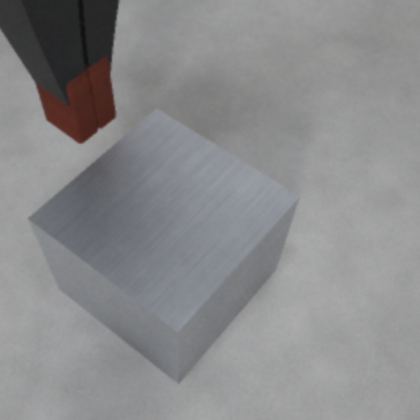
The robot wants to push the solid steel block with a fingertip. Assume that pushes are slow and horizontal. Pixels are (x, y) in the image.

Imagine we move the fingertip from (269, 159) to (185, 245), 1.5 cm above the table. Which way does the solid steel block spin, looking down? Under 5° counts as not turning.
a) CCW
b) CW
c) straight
c
